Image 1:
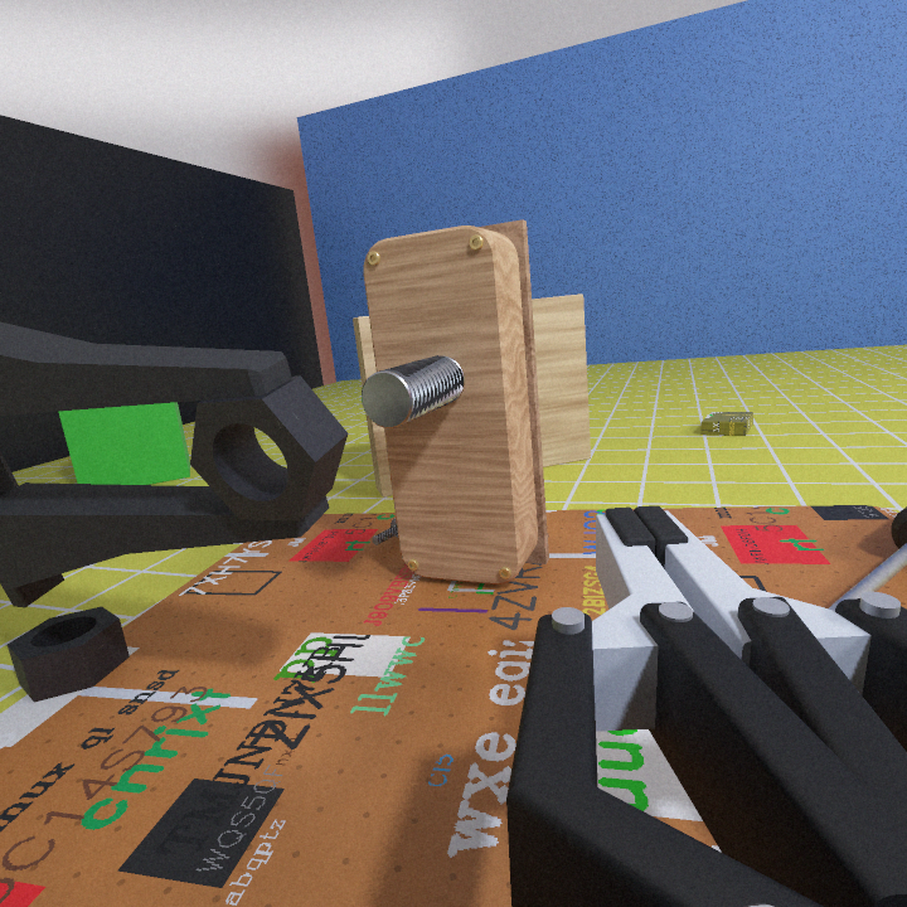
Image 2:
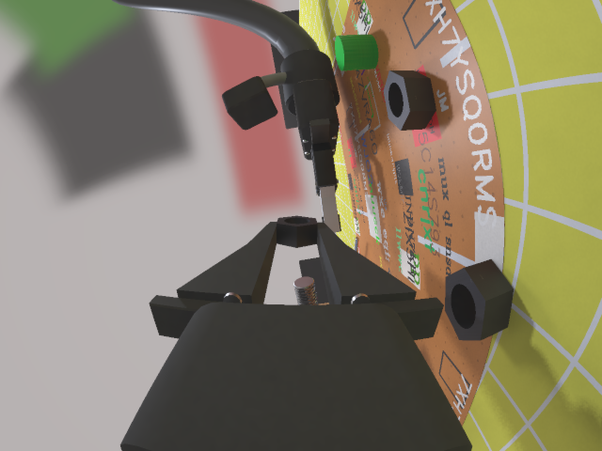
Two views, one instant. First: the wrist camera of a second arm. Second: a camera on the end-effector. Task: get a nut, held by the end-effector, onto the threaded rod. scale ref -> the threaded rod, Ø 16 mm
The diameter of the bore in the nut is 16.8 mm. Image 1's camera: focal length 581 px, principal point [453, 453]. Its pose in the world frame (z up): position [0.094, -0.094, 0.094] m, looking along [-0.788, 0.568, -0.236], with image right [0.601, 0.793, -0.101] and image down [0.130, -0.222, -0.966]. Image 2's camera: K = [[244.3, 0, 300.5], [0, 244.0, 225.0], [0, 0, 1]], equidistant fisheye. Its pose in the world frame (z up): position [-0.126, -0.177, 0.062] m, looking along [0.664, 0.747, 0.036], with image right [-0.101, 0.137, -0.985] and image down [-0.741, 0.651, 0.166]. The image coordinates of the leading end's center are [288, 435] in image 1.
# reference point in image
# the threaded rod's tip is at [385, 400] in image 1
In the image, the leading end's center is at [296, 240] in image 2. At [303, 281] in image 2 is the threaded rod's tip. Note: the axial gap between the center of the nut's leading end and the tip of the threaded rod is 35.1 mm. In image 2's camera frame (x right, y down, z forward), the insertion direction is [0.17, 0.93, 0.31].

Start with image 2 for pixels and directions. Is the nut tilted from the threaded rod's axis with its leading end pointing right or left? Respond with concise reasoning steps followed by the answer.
Leading end at [296, 240]
10 mm back along its center line: [296, 226]
If it were straight, that would be at [294, 226]
The difference has a component of 2.9 px right
At about 1.54 px/mm, that's 2.9 / 1.54 = 1.9 mm
Its tail end leans asin(1.9 / 10) = 11° that way, so its leading end points left
Final answer: Left
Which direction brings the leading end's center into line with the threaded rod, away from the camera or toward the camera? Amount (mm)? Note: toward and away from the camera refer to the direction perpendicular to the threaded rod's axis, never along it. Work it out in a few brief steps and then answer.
Image 2: leading end at [296, 240], threaded rod at [303, 281]
Image 1: leading end at [288, 435], threaded rod at [385, 400]
Let g be the gap along the axis, d the offset away from image 2's camera, and s the offset to the right in image 2
s ≈ 0.8 mm
In image 2 it looks 27.6 mm out along the axis: 0.85 g + 0.52 d = 27.6
In image 1 it looks 22.0 mm out along the axis: 0.52 g - 0.84 d + 0.16 s = 22.0
Solving: g = 35.1 mm, d = -4.3 mm
Final answer: Away, 4.3 mm
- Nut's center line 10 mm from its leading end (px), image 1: [260, 455]
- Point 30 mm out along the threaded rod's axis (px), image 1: [318, 424]
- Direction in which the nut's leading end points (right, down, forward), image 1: [0.30, -0.43, 0.85]
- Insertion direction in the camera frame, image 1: [0.38, -0.26, 0.89]
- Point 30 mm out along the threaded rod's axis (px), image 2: [296, 245]
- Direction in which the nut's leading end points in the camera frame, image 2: [-0.01, 0.97, 0.26]
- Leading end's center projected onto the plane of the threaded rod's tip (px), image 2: [305, 284]
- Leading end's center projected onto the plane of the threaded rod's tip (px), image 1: [371, 405]
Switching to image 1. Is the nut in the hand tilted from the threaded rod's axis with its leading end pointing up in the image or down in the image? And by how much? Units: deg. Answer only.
Up, 11 deg
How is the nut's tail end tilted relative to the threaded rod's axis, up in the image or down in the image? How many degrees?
Down, 11 deg
